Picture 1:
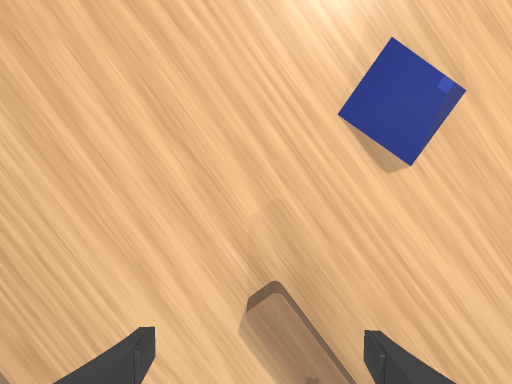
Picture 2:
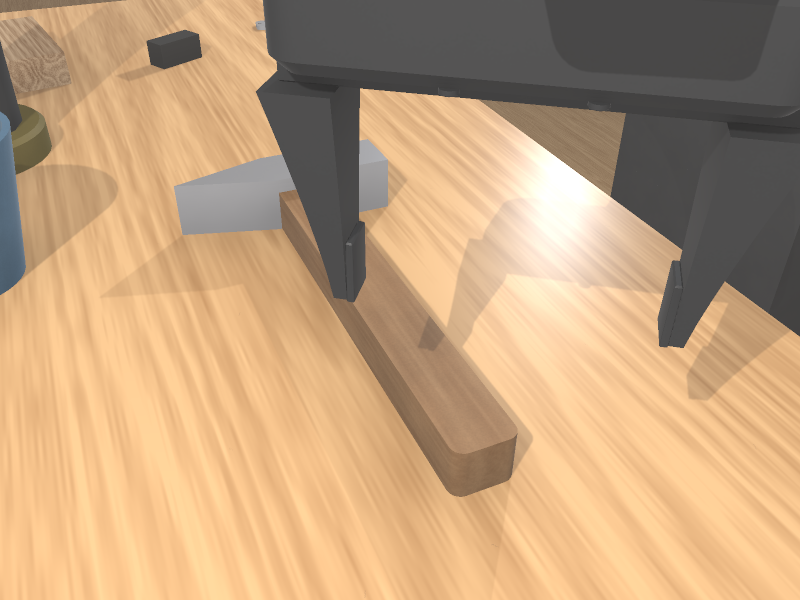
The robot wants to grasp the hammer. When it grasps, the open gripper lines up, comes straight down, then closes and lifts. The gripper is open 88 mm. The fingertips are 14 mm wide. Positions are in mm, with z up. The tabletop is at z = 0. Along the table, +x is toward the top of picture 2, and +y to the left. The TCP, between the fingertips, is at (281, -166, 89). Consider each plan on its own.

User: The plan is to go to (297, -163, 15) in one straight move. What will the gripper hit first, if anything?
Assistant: Nothing

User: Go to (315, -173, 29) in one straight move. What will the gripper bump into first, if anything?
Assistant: Nothing
